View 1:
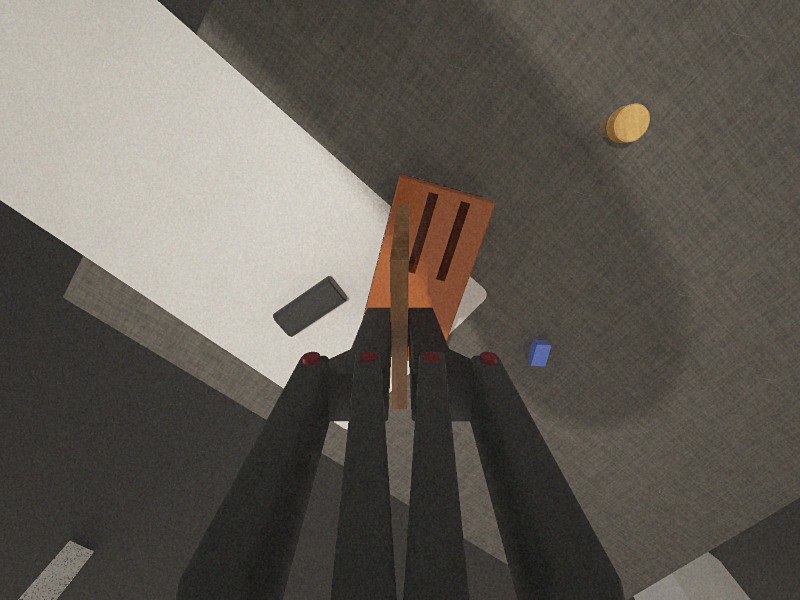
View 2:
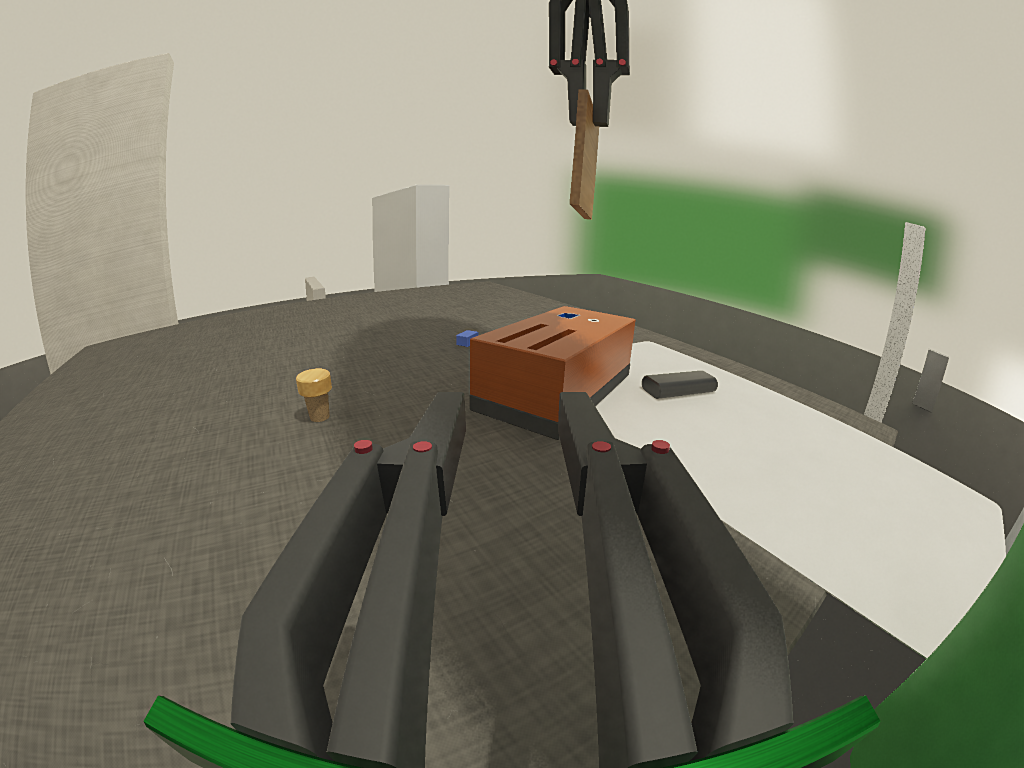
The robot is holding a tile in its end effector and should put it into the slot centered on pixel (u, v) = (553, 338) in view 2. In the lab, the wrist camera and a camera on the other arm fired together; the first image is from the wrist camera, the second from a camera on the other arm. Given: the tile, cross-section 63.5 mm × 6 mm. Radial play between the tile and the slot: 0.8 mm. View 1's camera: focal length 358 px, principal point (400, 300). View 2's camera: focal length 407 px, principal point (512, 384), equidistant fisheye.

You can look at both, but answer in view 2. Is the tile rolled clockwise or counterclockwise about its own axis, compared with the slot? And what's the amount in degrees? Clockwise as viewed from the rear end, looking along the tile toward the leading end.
counterclockwise, 15°

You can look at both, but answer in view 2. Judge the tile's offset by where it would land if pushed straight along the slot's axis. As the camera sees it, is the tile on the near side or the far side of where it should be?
the near side

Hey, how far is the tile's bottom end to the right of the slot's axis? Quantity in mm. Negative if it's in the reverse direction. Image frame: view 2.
14.2

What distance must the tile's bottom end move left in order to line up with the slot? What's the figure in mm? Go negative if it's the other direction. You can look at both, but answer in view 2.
14.2

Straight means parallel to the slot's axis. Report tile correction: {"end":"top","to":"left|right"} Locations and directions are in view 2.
{"end":"top","to":"left"}

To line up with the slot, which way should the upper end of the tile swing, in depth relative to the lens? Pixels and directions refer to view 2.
Toward the lens

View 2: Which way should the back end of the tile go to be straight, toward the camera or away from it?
Toward the camera, by 6°.

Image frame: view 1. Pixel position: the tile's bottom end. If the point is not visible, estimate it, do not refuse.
(403, 261)

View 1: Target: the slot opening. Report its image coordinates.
(421, 234)

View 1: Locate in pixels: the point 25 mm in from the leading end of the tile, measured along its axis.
(402, 280)

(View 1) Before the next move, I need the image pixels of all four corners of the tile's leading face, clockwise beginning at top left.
(397, 203), (409, 203), (408, 311), (398, 311)

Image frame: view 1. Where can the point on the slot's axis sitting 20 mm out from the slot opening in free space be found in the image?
(423, 239)

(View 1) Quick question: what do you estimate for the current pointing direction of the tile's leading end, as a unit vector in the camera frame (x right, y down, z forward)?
[0.03, -0.47, 0.88]

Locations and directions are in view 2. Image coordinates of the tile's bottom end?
(581, 212)

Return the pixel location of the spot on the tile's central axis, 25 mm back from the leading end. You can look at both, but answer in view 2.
(584, 177)

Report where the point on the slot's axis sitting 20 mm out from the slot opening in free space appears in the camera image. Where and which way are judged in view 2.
(555, 312)

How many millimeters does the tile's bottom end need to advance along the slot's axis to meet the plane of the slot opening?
91.9 mm

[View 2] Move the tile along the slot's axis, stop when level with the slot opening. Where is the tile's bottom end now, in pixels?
(573, 342)

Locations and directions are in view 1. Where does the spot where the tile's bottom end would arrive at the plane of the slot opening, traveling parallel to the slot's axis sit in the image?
(402, 231)
